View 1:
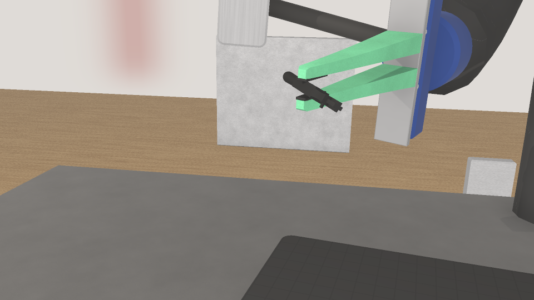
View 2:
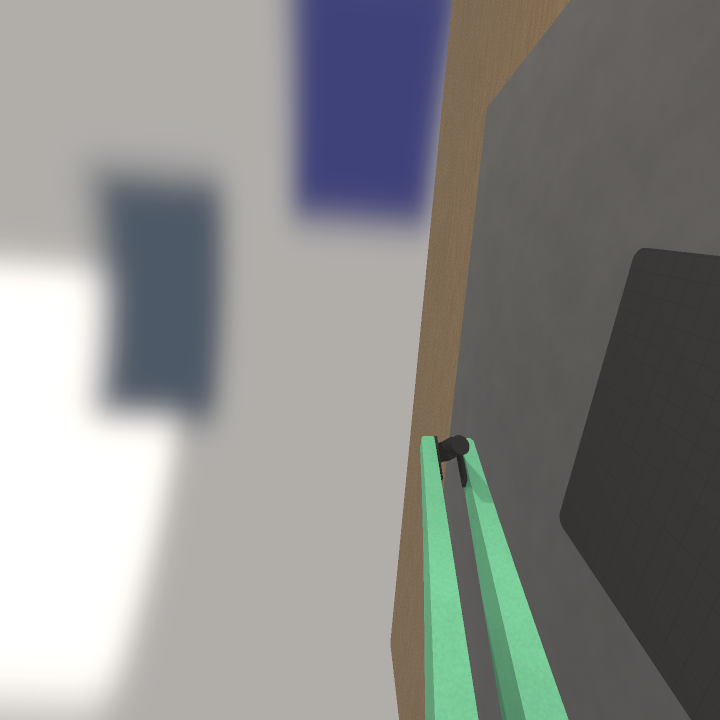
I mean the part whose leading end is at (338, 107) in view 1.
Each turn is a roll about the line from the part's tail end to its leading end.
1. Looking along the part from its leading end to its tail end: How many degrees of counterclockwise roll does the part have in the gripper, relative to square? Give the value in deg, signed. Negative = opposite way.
-30.0
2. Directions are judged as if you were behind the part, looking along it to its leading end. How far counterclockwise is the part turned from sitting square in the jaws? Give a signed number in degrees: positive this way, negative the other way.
30.0
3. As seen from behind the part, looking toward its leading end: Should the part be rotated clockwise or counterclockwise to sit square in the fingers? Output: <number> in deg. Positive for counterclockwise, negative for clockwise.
-30.0
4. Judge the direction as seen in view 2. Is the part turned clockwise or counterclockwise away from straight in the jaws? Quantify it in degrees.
30.0 degrees counterclockwise
